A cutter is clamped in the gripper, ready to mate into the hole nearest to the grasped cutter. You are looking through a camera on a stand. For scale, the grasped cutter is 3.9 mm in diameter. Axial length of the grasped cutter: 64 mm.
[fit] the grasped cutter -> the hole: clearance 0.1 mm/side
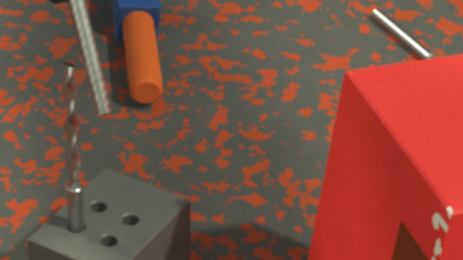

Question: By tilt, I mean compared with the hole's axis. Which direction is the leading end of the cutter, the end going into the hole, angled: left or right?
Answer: right
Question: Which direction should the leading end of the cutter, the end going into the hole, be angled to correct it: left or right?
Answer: left
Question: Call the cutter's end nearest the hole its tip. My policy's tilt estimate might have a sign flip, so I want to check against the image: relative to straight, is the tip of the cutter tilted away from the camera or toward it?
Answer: The tip is tilted toward the camera.
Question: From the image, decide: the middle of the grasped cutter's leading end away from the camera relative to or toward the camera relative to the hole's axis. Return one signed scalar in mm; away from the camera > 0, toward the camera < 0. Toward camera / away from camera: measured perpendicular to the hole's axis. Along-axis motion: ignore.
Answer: 0.0
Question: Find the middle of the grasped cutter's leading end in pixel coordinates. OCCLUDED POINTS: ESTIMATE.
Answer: [104, 113]
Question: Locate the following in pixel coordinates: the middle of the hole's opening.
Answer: [108, 240]
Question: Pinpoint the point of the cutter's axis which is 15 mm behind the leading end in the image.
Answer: [88, 51]
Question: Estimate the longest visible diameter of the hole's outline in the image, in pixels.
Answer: 17
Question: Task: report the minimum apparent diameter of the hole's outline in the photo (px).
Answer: 11
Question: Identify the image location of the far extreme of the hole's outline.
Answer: [108, 234]
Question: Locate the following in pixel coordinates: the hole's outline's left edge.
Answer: [100, 240]
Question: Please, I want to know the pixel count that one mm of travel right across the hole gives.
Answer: 4.1
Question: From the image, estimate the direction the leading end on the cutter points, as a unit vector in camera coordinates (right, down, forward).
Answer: [0.25, 0.94, 0.22]
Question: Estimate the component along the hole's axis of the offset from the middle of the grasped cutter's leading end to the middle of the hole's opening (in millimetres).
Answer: 37.6
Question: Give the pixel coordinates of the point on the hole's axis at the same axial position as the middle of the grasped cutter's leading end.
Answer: [104, 113]
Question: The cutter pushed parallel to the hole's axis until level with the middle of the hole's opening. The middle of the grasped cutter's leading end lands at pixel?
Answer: [108, 240]
